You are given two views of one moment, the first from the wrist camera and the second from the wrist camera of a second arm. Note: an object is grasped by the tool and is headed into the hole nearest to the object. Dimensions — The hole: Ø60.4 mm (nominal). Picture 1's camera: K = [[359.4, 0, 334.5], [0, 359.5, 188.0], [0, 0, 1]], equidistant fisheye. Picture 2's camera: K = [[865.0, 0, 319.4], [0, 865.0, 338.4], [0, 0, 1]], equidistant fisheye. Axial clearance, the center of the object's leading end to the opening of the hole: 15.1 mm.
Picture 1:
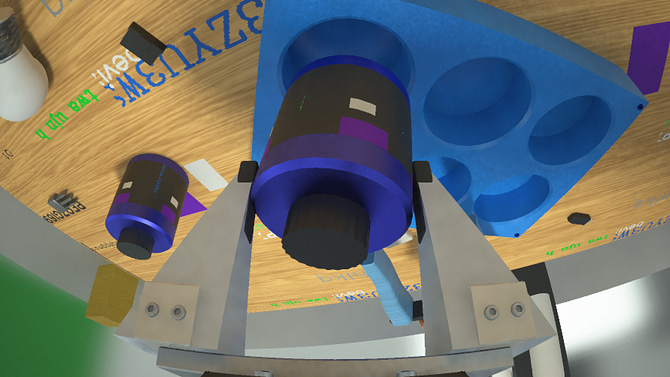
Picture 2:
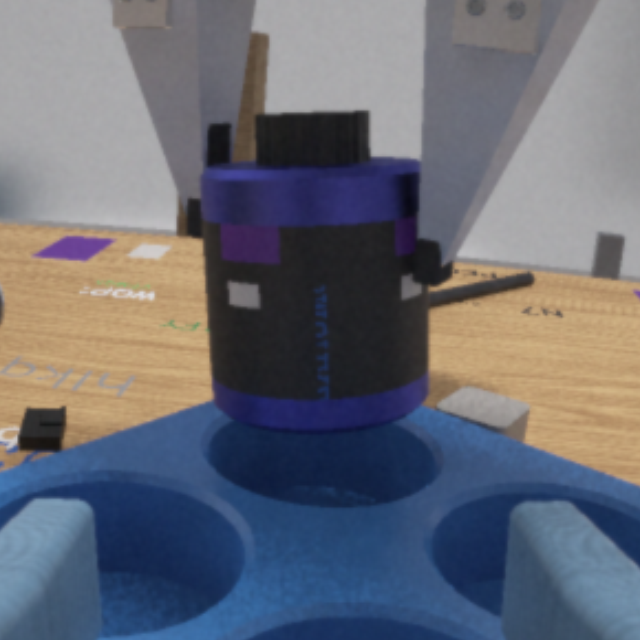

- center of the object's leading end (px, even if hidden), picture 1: (347, 106)
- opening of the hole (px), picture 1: (346, 78)
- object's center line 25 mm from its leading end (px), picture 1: (341, 145)
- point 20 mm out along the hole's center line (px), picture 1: (347, 106)
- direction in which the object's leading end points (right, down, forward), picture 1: [0.13, -0.78, 0.61]
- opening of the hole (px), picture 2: (322, 445)
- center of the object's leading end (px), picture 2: (321, 398)
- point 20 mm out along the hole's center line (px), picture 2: (328, 375)
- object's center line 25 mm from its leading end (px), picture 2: (317, 301)
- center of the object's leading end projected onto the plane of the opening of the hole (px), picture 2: (316, 451)
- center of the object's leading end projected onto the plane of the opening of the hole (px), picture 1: (347, 85)

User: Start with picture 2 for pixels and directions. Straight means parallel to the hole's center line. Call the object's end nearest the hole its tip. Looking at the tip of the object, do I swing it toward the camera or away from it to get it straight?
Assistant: Away

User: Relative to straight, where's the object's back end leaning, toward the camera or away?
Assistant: It's leaning away from the camera.

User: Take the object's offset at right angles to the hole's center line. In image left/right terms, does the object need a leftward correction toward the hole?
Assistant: No

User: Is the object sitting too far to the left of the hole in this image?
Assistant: Yes

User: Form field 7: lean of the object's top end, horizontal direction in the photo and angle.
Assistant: Left, 6°

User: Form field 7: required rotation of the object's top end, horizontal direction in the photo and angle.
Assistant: Right, 6°

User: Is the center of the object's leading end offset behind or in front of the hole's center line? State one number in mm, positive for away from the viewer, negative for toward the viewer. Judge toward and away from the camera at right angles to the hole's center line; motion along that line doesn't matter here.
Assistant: -3.8

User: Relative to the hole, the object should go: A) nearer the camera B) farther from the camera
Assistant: B
